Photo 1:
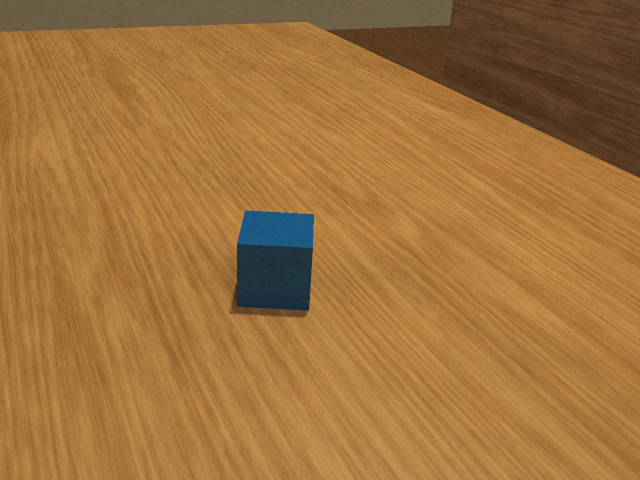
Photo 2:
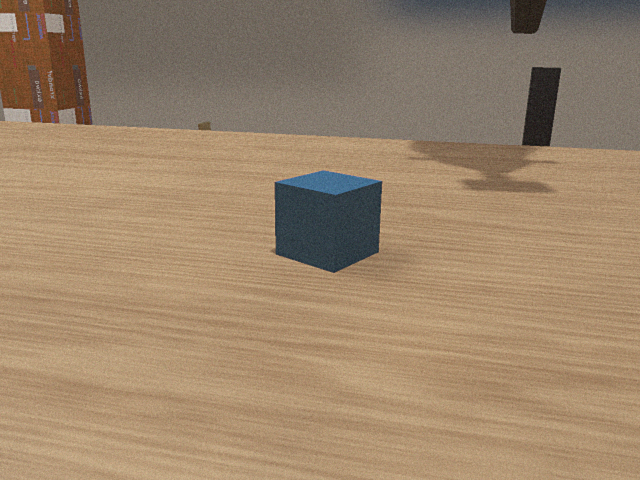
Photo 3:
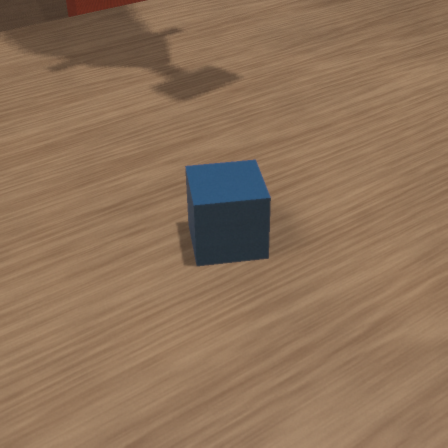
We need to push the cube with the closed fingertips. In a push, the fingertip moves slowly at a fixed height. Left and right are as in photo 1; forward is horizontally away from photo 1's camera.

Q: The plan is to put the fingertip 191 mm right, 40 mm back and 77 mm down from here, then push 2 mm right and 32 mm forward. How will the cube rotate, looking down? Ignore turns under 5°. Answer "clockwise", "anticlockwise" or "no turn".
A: anticlockwise
